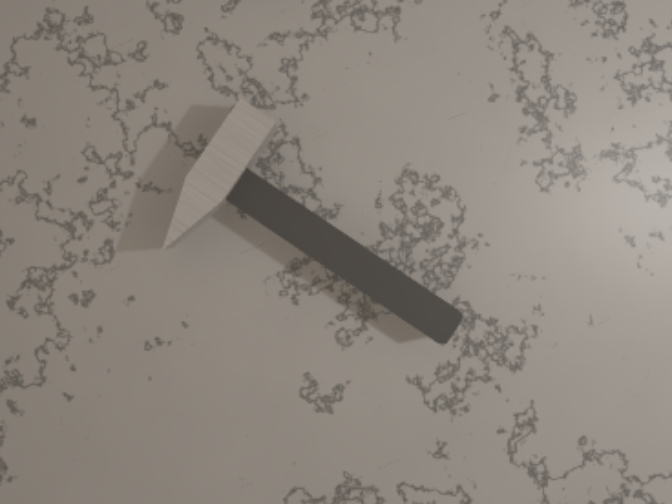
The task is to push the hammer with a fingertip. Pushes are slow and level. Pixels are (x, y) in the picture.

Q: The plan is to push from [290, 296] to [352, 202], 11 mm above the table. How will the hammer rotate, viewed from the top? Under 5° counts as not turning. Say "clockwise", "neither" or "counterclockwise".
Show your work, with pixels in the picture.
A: In the picture, it goes mostly up.
The center of mass is at [234, 176].
The push's line passes right of the center of mass.
Pushing up, right of the center of mass, turns it counterclockwise.
Answer: counterclockwise
